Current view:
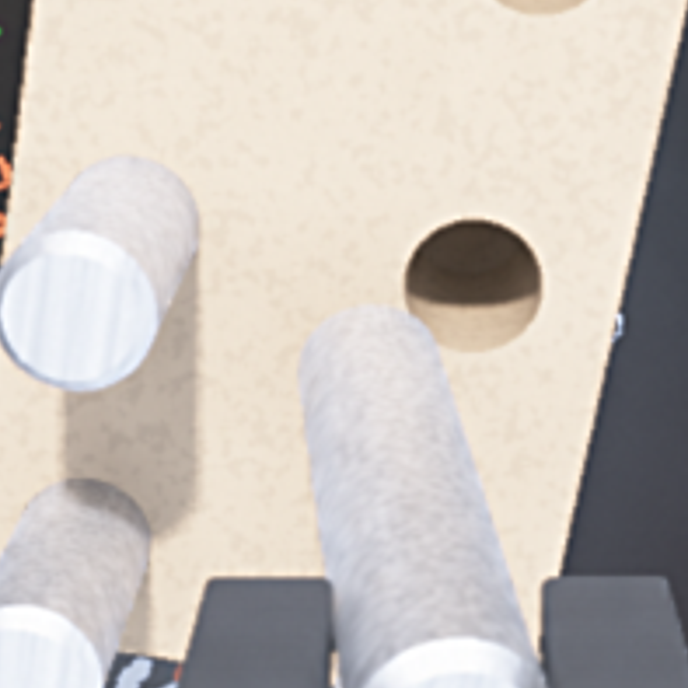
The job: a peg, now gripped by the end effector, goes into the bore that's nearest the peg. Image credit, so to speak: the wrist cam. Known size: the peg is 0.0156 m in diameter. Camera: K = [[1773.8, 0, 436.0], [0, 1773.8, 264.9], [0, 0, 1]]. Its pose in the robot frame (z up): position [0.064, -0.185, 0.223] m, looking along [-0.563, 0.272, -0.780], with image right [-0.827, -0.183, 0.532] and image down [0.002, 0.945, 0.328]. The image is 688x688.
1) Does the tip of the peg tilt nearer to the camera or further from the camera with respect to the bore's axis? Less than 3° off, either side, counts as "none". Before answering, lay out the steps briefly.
Tip at (368, 364)
50 mm back along its center line: (427, 624)
If it were straight, that would be at (345, 568)
The difference has a component of 58.0 px further from the camera
At about 11.1 px/mm, that's 58.0 / 11.1 = 5.2 mm
Its tail end leans asin(5.2 / 50) = 6° that way, so its tip points nearer to the camera
Final answer: nearer
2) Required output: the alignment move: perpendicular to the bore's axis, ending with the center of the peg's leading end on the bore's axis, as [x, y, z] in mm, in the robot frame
[-8.6, -8.2, 5.5]
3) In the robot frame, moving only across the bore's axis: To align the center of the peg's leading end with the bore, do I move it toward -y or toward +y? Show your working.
Move to the right ≈ 11.4 mm, along [-0.83, -0.16, 0.53]
Move further from the camera ≈ -6.5 mm, along [-0.13, 0.99, 0.08]
y: 11.4 × -0.16 + -6.5 × 0.99 = -8.3 mm
Final answer: -y
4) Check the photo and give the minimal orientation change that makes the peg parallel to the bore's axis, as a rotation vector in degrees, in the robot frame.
[4, 9, -3]
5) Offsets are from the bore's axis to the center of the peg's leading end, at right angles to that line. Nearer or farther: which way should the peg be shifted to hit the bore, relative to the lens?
Nearer
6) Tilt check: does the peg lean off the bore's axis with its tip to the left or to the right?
left
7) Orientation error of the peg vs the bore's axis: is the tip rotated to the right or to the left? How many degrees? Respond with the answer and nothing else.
left, 8°
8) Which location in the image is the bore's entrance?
(473, 286)
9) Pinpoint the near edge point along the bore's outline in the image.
(475, 218)
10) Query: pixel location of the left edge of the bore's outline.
(403, 284)
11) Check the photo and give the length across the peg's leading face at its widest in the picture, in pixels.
115 px
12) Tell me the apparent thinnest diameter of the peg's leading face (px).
103 px
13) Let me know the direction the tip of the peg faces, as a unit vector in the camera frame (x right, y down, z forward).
[-0.13, -0.38, 0.92]
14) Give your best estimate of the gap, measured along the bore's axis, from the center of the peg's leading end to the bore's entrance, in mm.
8.9 mm
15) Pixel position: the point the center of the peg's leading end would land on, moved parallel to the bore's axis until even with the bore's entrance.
(371, 338)
